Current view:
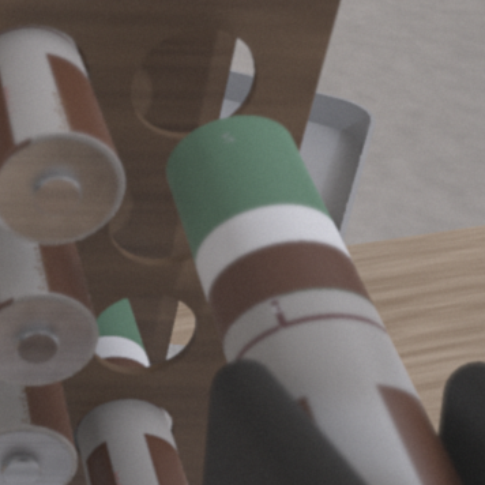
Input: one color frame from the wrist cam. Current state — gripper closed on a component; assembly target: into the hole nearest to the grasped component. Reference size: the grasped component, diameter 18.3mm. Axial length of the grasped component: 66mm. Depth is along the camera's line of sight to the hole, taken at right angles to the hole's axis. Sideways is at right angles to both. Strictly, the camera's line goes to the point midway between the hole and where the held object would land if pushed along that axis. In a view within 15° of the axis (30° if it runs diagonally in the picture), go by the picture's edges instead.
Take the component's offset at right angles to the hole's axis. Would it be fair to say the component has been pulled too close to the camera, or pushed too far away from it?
pushed

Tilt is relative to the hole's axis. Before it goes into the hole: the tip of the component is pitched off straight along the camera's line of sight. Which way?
Toward the lens

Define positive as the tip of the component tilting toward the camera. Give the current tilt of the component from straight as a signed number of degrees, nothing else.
10

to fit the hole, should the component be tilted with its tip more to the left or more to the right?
left
